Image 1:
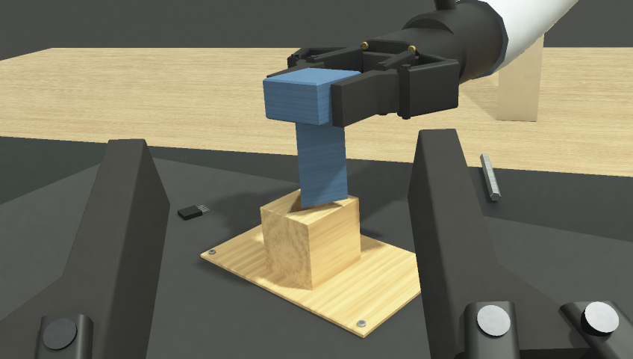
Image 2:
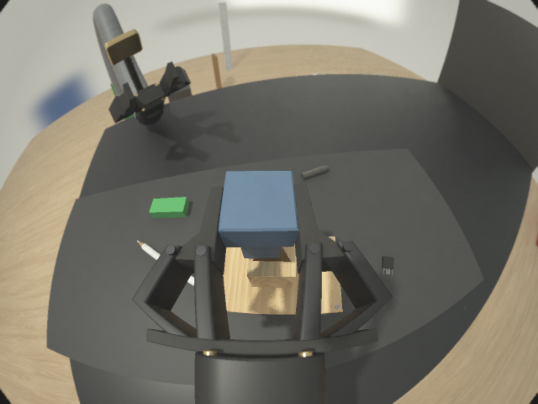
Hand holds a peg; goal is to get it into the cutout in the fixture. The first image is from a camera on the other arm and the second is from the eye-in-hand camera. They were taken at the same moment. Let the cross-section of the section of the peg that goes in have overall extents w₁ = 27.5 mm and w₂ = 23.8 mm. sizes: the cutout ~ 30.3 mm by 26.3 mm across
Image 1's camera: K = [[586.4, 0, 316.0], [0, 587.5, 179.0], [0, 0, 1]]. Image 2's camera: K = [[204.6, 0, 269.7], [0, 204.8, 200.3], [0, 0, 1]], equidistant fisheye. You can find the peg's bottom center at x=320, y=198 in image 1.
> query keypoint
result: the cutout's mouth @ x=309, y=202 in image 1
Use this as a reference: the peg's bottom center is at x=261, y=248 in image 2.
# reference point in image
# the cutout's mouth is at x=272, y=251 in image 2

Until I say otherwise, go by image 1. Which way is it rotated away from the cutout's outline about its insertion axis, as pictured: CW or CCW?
CCW
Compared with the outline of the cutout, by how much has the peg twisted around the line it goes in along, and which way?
Anticlockwise, 3°.
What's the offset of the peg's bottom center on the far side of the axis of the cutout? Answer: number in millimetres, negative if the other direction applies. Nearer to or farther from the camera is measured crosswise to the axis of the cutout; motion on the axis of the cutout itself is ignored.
-5.8
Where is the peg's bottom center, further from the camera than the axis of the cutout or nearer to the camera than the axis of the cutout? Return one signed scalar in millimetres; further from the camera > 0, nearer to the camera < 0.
-5.8
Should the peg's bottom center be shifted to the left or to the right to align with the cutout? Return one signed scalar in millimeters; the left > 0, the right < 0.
+6.1
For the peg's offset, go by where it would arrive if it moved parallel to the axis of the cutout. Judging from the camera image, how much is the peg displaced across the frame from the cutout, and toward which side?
6.1 mm toward the right
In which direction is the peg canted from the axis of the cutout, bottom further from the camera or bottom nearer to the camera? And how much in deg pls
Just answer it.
Nearer, 3°
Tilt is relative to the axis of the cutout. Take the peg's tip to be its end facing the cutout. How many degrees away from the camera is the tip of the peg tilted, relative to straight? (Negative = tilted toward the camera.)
-3°
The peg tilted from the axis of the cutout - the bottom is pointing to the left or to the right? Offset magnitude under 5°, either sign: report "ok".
ok
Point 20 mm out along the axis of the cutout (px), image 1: x=307, y=170
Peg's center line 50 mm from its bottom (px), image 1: x=314, y=112
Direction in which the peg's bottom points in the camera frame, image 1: [0.06, 0.94, 0.33]
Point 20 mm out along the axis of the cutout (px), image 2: x=272, y=240
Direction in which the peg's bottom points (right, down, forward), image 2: [-0.02, 0.57, 0.82]
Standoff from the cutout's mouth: 4.3 mm
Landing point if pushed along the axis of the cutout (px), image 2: x=261, y=250
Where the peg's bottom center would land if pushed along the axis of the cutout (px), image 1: x=320, y=205
